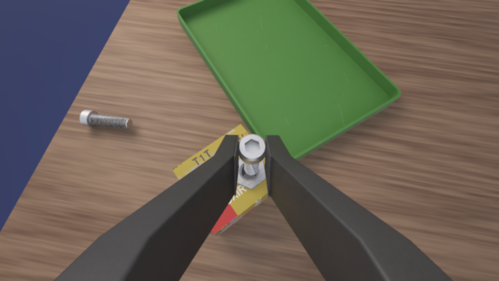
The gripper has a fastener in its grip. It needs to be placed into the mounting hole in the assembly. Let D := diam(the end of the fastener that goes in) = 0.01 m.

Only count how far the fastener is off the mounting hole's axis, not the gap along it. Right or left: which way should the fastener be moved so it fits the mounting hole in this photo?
left
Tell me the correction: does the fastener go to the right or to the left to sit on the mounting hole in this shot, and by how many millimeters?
To the left, 2 millimeters
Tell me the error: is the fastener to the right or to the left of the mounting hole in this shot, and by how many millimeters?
To the right, 2 millimeters
